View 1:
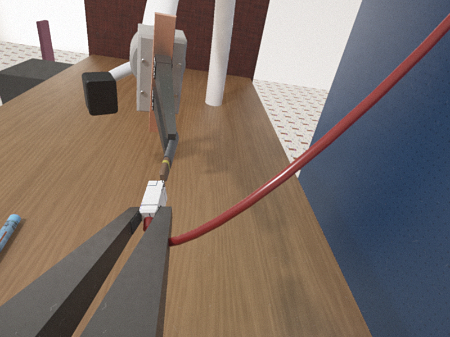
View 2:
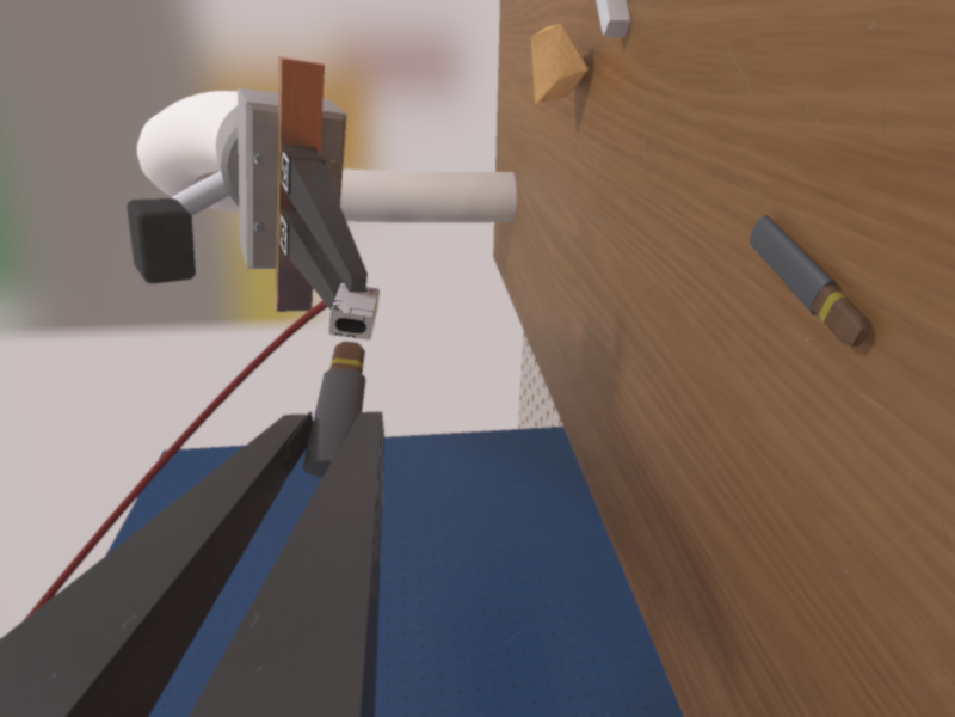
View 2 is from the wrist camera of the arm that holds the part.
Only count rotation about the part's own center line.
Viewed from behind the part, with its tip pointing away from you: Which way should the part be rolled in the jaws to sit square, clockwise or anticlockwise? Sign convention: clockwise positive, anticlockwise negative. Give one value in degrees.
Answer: -13.6
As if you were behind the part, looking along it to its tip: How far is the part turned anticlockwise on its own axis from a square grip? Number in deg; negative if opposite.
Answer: -13.6
